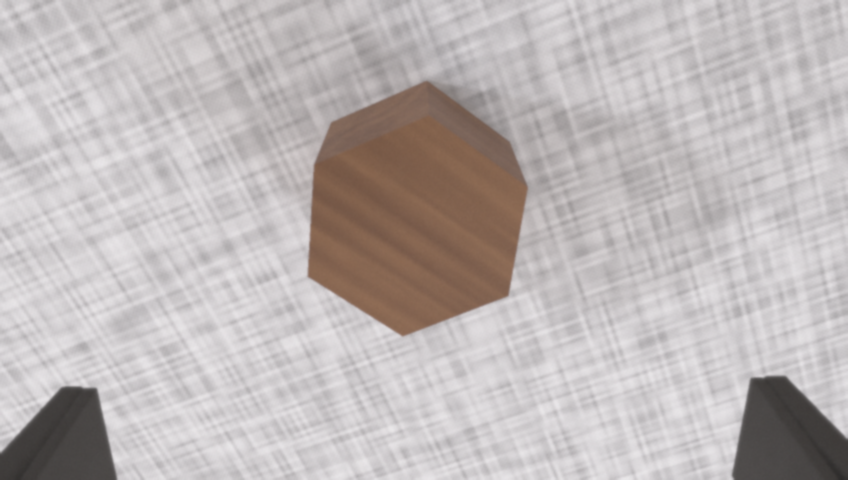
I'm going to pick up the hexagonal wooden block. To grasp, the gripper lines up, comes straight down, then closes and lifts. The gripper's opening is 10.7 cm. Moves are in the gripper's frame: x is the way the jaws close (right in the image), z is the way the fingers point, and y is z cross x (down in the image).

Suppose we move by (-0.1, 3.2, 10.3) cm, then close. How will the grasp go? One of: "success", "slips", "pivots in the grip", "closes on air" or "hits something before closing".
slips
